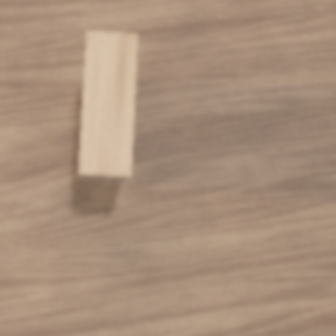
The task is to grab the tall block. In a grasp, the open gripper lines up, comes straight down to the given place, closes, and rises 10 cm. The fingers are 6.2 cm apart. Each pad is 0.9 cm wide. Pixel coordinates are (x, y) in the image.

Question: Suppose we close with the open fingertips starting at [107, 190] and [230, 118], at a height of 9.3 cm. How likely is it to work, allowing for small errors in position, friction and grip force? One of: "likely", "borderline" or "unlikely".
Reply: unlikely
